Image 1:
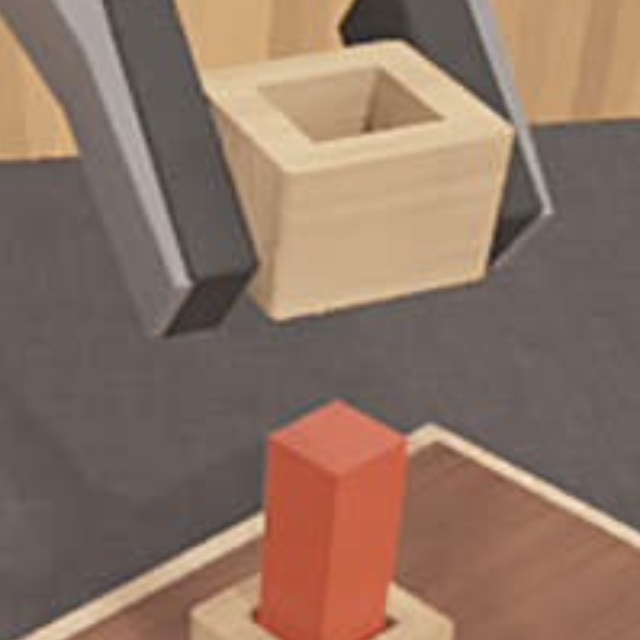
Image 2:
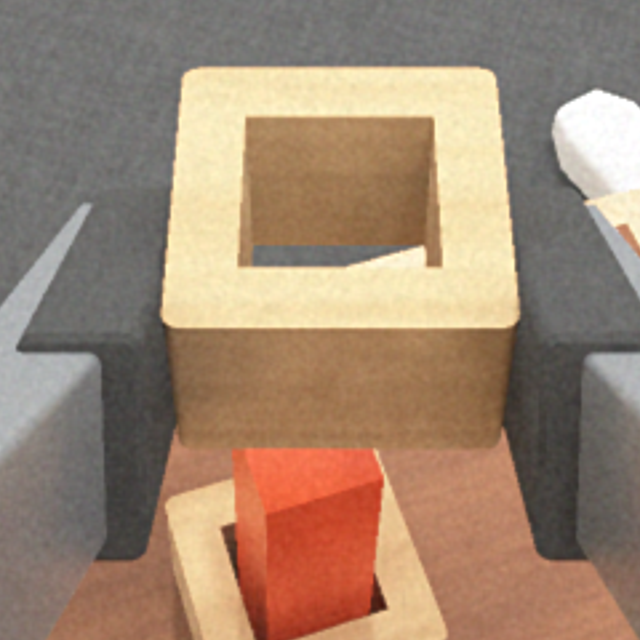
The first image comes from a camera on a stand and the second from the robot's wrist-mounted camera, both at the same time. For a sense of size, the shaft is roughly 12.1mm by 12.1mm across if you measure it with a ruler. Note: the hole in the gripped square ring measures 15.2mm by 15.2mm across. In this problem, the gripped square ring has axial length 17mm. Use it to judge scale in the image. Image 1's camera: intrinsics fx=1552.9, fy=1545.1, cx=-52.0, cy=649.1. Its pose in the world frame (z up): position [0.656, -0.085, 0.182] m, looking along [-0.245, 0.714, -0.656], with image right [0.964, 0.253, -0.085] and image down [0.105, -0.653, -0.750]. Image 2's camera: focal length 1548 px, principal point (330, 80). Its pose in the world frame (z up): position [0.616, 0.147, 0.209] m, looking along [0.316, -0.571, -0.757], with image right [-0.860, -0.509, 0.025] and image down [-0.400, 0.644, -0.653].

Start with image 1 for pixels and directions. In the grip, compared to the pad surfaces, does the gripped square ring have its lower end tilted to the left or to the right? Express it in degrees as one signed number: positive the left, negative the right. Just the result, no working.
0
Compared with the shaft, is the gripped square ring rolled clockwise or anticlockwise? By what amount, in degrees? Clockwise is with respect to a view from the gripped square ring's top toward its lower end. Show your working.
Across its lower end, its midline runs from (224, 266) to (429, 226)
Matched to the shaft, that would run from (245, 282) to (407, 211)
So it's rolled about 19° clockwise
So: Clockwise, 19 degrees
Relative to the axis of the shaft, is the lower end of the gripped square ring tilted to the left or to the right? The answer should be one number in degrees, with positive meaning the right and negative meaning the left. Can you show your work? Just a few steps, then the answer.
Lower end at (328, 245)
10 mm back along its center line: (339, 164)
If it were straight, that would be at (335, 163)
The difference has a component of 4.3 px to the right
At about 9.26 px/mm, that's 4.3 / 9.26 = 0.5 mm
Its top leans asin(0.5 / 10) = 3° that way, so its lower end points to the left
So: -3
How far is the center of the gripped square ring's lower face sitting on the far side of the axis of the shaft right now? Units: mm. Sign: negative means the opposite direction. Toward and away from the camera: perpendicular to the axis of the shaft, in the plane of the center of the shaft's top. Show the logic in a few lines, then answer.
Image 1: lower end at (328, 245), shaft at (337, 437)
Image 2: lower end at (339, 317), shaft at (306, 441)
Let g be the gap along the axis, d the offset away from image 1's camera, and s the offset to the right in image 1
s ≈ -3.1 mm
In image 1 it looks 21.9 mm out along the axis: 0.83 g + 0.55 d + 0.01 s = 21.9
In image 2 it looks 10.4 mm out along the axis: 0.46 g - 0.78 d + 0.42 s = 10.4
Solving: g = 26.1 mm, d = 0.4 mm
So: 0.4
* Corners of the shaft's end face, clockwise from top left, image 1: (268, 435), (337, 401), (408, 439), (338, 476)
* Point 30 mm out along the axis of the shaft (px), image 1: (359, 215)
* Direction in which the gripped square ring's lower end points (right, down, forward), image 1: [0.05, 0.72, 0.69]
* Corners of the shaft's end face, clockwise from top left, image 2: (229, 406), (343, 373), (384, 477), (265, 514)
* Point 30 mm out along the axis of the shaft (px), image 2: (310, 271)
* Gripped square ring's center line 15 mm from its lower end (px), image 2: (339, 205)
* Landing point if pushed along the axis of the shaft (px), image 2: (331, 459)
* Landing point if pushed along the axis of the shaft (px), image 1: (312, 434)
